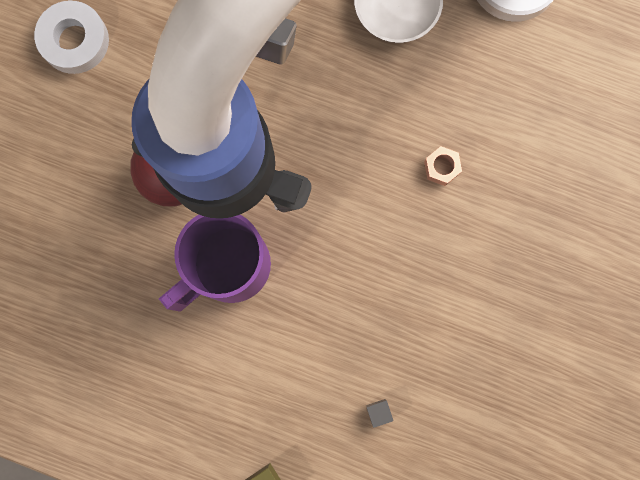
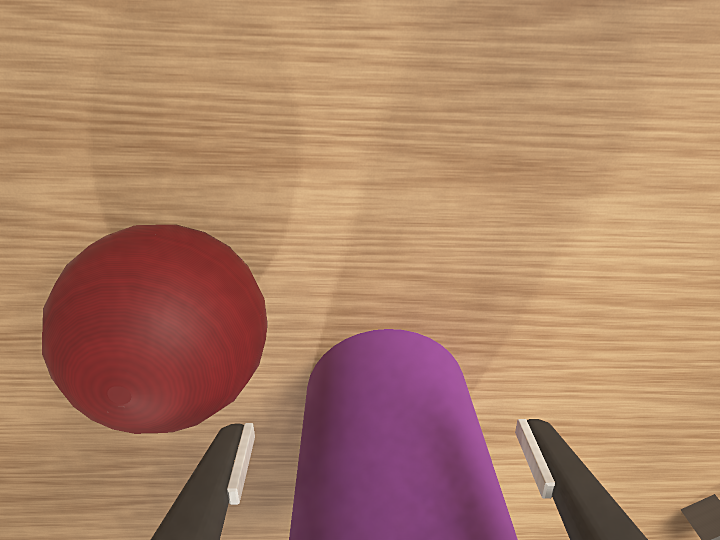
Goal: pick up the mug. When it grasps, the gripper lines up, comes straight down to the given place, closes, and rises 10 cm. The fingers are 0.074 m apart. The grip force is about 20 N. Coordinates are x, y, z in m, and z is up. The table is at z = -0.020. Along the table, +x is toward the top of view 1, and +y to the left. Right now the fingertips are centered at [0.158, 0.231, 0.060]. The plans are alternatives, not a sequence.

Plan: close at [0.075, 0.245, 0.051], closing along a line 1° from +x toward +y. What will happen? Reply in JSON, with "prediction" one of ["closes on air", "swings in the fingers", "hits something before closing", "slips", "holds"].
{"prediction": "holds"}

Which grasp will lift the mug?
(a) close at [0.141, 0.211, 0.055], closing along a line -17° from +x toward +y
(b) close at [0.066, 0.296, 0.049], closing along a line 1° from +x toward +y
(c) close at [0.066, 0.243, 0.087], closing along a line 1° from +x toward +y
(a)

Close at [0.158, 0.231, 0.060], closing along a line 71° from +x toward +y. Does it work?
No

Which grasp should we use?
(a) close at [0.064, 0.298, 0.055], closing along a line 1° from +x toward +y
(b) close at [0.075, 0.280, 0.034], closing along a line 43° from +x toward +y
(b)

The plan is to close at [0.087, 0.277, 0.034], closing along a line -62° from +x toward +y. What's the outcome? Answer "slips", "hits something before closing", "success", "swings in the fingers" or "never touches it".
success

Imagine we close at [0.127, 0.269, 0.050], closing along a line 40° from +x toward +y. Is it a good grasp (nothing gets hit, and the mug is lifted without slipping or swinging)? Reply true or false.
true

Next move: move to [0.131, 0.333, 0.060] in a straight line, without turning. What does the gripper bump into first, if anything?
The mug

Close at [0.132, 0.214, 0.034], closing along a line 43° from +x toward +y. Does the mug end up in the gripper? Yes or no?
No

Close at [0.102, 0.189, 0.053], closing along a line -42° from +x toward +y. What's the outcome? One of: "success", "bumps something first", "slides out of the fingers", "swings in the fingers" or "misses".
bumps something first

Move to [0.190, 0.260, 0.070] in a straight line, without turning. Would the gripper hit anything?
No.

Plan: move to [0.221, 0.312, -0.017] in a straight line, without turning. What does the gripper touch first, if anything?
The ball

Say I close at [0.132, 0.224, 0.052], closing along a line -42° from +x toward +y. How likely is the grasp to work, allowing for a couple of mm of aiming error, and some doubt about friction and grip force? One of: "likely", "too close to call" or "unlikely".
likely
